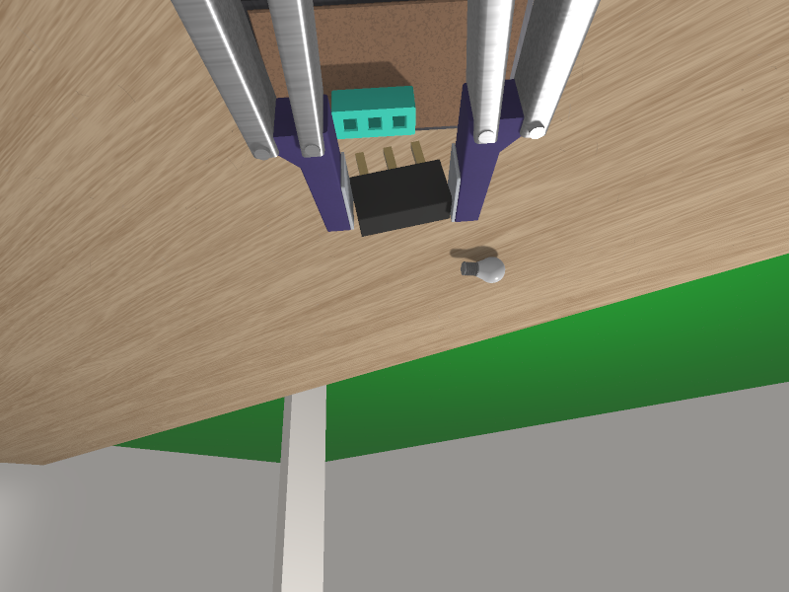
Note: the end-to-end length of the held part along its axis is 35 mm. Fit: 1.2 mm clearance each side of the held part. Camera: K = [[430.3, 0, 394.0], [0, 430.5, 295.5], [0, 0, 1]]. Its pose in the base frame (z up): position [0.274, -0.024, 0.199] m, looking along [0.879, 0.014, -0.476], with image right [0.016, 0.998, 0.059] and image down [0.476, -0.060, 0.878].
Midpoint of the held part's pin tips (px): (387, 149)
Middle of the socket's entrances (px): (374, 123)
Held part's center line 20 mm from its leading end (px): (397, 188)
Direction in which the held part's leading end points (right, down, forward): [-0.22, -0.91, 0.37]
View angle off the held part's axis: 50°
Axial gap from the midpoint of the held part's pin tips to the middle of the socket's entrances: 33 mm
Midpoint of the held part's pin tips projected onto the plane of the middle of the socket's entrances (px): (383, 99)
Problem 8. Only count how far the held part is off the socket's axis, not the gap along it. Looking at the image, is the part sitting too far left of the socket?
No
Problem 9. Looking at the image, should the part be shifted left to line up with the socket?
Yes
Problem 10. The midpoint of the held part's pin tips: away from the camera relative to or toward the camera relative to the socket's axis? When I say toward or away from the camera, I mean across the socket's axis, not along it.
Toward
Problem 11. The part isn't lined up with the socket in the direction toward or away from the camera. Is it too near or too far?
Too near
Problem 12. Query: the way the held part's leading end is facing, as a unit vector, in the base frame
[-0.11, -0.16, -0.98]
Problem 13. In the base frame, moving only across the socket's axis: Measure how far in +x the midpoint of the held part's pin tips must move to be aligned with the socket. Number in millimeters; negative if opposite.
+13
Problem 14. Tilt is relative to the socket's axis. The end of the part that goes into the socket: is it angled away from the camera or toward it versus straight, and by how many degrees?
Toward the camera, 7°
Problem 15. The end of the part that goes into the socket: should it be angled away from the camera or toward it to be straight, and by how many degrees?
Away from the camera, 7°
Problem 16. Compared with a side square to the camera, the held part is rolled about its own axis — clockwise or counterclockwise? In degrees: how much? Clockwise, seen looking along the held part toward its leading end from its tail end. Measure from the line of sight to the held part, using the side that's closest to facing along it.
Clockwise, 8°
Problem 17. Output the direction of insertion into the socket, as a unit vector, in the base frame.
[0.00, 0.00, -1.00]
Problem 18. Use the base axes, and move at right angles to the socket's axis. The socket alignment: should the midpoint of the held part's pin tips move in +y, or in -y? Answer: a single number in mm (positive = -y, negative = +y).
+5
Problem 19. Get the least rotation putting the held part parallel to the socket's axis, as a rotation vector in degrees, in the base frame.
[9, -7, 0]
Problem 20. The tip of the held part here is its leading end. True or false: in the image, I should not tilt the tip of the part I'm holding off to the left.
True
